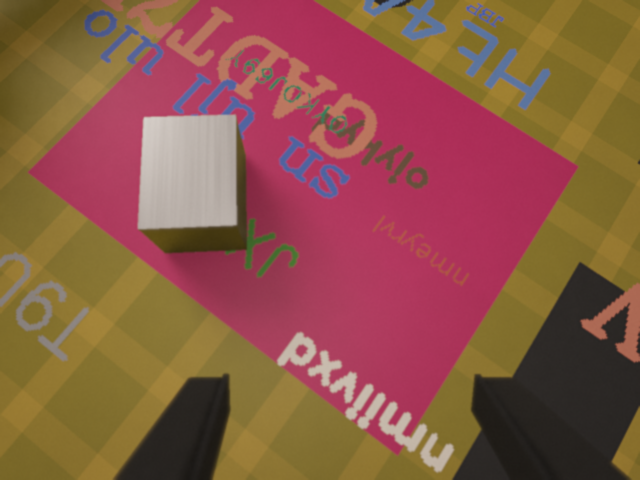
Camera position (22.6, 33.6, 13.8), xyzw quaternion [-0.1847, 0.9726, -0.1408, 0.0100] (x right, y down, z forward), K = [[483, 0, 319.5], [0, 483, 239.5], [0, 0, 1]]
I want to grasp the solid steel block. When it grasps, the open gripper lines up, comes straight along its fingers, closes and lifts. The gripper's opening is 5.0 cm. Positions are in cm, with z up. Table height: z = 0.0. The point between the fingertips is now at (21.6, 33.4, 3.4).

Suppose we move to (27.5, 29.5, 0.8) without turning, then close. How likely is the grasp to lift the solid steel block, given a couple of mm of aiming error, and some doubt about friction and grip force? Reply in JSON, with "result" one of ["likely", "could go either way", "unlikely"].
{"result": "likely"}

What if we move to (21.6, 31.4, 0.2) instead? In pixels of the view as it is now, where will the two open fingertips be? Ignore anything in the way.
(277, 317) and (454, 318)

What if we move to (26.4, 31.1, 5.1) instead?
(33, 178) and (296, 181)

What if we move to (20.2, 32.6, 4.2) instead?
(307, 379) and (567, 379)
